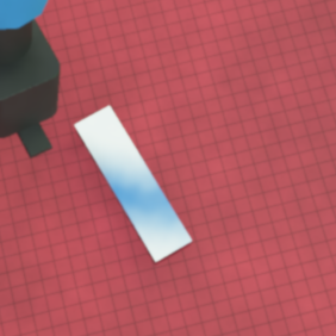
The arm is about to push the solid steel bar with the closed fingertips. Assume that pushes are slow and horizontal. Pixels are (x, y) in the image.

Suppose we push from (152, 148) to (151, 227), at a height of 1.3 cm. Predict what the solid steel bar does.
It slides, and turns clockwise by about 15° (seen from above).
